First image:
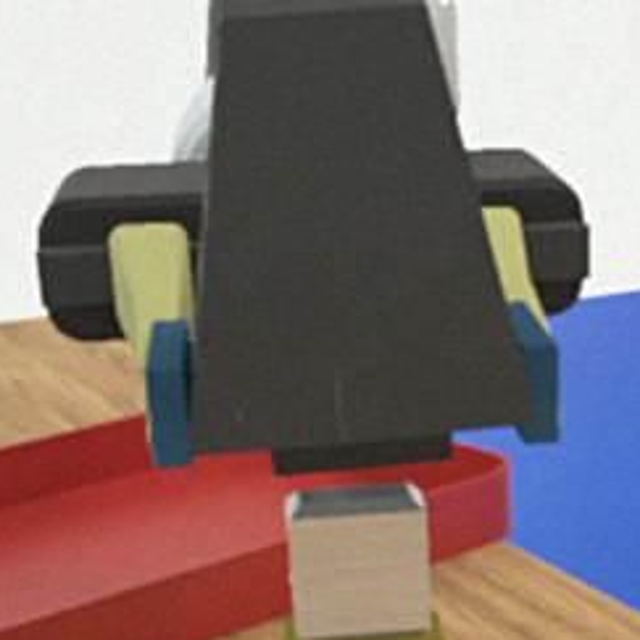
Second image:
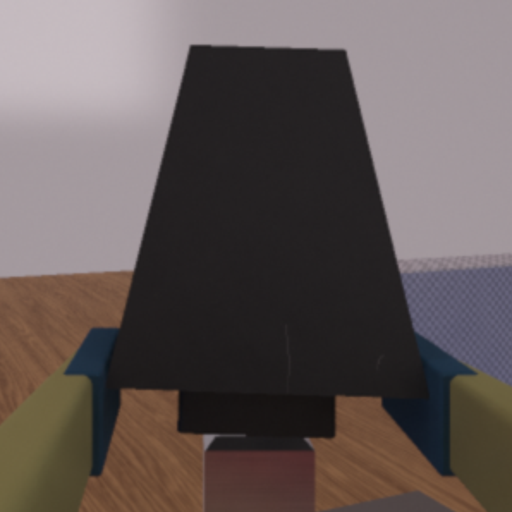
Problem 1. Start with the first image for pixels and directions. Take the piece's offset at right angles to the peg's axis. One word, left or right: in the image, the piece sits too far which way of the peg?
right
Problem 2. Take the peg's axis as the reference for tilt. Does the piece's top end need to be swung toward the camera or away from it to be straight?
The top end needs to be swung away from the camera.
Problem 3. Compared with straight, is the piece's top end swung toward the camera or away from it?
The top end is swung toward the camera.
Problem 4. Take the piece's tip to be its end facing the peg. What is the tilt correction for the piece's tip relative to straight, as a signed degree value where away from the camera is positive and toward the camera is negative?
-6°
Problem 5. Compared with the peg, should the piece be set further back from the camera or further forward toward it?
Further forward
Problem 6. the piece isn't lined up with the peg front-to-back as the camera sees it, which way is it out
back, away from the camera
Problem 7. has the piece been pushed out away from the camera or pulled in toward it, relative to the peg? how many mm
pushed out away from the camera, 9.0 mm
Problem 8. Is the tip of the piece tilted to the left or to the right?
The tip is tilted to the right.
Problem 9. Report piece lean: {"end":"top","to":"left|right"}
{"end":"top","to":"left"}
